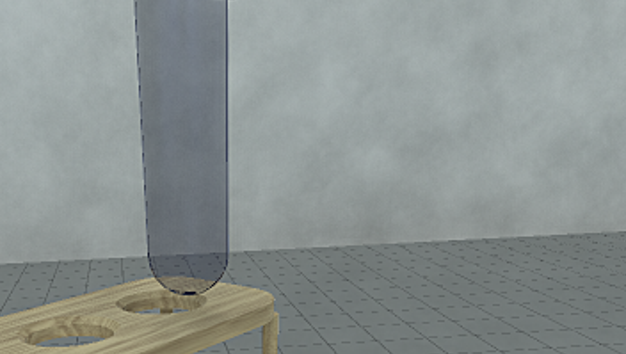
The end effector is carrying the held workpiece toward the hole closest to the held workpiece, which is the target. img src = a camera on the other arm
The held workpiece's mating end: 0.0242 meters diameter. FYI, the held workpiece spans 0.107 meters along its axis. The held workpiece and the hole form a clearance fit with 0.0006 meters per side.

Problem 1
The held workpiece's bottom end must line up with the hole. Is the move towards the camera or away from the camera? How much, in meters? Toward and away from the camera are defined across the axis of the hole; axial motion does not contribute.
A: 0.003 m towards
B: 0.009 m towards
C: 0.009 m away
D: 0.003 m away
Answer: C

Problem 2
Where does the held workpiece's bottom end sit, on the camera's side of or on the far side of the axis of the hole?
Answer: camera's side

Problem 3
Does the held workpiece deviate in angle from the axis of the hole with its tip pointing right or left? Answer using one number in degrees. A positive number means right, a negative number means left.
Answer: 0

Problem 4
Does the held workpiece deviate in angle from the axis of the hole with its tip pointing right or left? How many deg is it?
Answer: 0°

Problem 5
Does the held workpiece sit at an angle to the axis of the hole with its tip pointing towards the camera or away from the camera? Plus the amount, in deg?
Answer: 0°

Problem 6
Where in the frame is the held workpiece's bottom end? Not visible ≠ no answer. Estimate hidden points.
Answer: (189, 293)

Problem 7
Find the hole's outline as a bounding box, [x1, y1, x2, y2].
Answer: [122, 291, 201, 312]

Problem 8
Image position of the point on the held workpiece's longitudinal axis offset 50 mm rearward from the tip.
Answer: (184, 113)

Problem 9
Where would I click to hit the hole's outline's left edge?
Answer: (122, 302)

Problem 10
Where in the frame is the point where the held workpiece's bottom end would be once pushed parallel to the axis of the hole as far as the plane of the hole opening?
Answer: (189, 308)

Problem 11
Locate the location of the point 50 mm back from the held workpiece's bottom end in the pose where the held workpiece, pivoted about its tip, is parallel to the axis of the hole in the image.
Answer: (184, 113)
